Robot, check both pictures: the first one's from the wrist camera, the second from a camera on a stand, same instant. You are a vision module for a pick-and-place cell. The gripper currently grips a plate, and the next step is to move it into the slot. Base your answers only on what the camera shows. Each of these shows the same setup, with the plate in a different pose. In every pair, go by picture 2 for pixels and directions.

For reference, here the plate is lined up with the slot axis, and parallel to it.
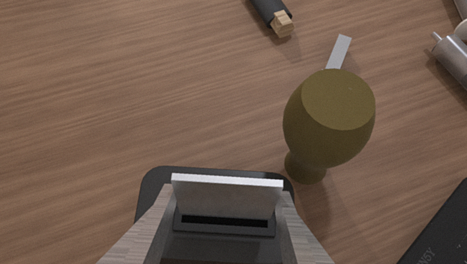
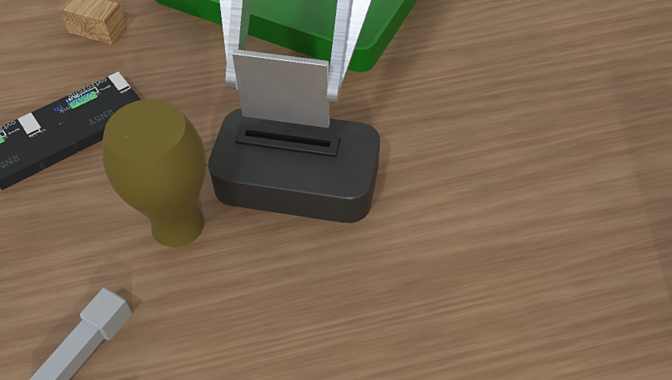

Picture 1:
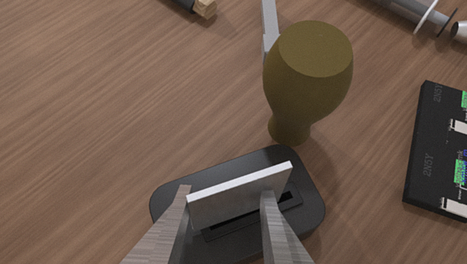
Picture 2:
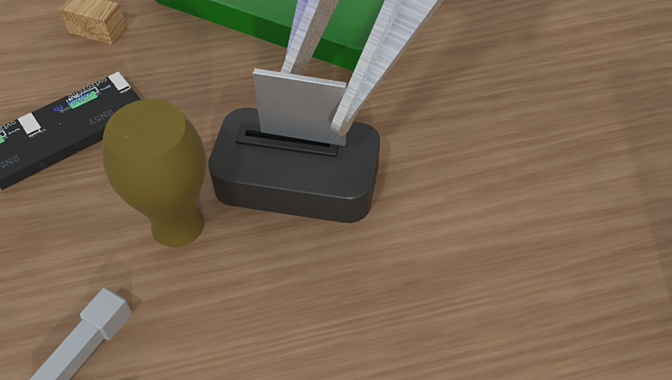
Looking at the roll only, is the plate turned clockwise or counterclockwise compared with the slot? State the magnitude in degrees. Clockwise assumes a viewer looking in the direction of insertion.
2.0° clockwise
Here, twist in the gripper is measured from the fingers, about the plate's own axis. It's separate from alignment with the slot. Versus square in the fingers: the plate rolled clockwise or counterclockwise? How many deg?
23.6° counterclockwise
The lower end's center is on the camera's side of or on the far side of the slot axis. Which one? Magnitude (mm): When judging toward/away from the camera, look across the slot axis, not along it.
3 mm to the camera's side
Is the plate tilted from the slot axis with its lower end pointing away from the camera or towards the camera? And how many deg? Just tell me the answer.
0.0°
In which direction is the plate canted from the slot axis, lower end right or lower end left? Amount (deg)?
0.0°
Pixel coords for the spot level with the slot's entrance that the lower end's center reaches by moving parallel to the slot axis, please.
(303, 141)

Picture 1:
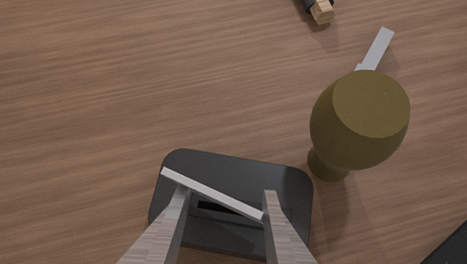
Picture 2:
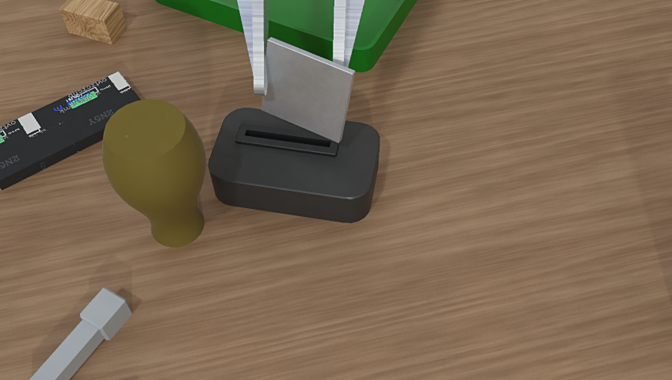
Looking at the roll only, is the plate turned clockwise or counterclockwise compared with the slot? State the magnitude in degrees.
15.3° clockwise
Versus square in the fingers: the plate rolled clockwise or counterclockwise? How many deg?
21.5° clockwise
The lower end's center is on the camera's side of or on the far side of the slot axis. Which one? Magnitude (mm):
2 mm to the camera's side
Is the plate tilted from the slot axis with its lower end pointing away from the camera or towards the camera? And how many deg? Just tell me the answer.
7.3° towards
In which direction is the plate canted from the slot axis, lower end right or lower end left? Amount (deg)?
9.3° left
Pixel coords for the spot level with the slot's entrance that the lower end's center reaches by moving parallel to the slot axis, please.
(302, 140)

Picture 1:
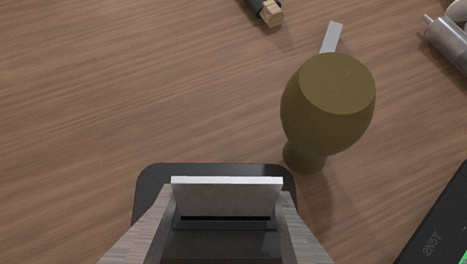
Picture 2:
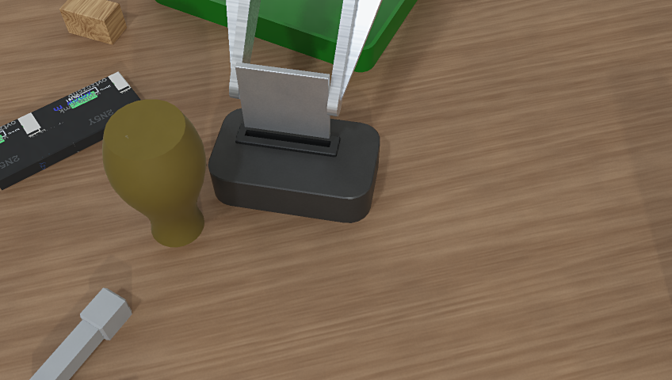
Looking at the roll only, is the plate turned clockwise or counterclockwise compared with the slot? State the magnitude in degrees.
0.0°
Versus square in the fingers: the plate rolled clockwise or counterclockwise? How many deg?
3.4° counterclockwise
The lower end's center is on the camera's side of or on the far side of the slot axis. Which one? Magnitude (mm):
0 mm
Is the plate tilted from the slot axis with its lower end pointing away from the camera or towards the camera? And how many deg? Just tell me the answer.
0.1° away
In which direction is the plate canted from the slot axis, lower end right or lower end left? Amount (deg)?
0.2° left
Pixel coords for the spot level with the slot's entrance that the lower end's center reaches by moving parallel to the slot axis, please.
(288, 138)
